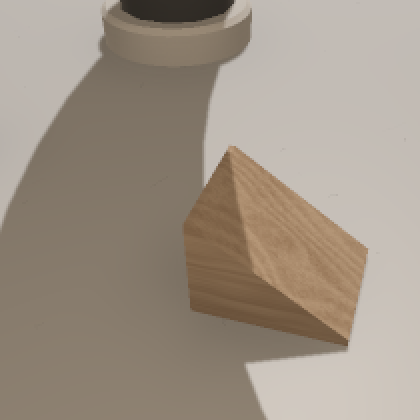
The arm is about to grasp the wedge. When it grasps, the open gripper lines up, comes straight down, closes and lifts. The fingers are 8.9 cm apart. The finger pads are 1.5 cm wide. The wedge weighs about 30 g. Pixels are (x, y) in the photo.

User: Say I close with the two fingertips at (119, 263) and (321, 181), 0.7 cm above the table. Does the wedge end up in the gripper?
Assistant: No.
